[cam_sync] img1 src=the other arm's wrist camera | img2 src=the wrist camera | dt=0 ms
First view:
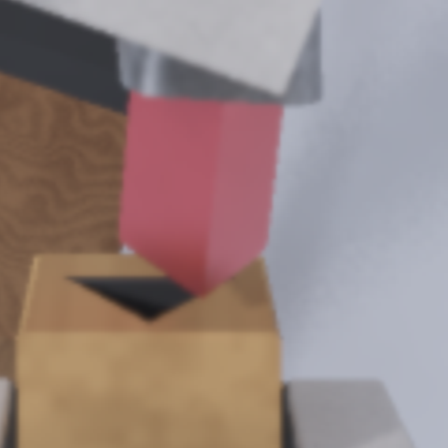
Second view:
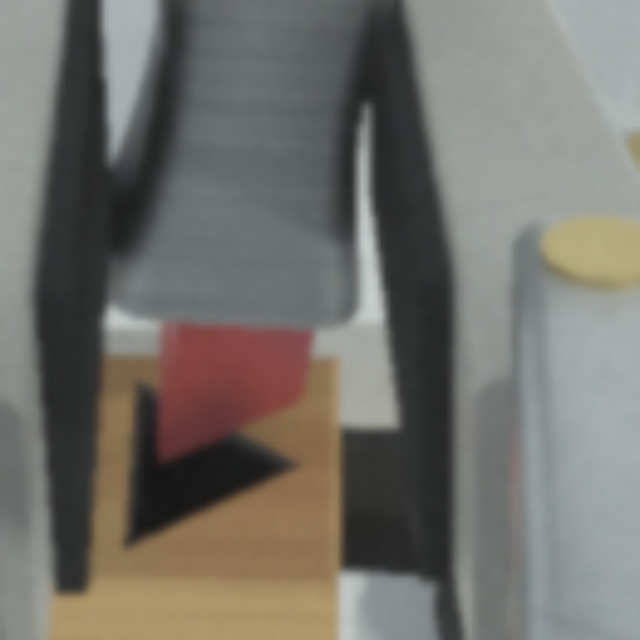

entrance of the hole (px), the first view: (149, 290)
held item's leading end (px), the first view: (195, 264)
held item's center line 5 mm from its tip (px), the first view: (203, 188)
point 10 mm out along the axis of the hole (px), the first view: (149, 133)
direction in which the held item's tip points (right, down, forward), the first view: [-0.08, 0.90, 0.42]
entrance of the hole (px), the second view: (187, 463)
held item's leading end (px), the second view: (206, 400)
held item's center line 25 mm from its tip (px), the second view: (256, 76)
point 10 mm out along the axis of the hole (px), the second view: (181, 356)
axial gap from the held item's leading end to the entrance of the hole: 2 mm
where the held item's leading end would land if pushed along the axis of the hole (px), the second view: (207, 421)
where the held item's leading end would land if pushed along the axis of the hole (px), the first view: (195, 295)
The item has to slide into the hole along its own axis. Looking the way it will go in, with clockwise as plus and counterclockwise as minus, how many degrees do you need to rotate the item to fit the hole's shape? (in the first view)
+3.1°
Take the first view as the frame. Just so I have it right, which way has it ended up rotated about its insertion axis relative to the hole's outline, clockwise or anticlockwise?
Anticlockwise
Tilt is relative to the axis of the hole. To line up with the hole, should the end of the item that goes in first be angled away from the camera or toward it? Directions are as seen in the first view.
toward
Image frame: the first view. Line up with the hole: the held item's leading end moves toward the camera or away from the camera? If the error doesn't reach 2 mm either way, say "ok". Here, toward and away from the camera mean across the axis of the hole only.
ok
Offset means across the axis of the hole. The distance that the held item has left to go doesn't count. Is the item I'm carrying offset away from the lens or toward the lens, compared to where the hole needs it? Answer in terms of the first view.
It's offset toward the lens.
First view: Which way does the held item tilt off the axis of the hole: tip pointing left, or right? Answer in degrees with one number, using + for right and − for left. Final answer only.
-4.9
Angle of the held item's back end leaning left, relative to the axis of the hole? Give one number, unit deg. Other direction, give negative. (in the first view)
-4.9
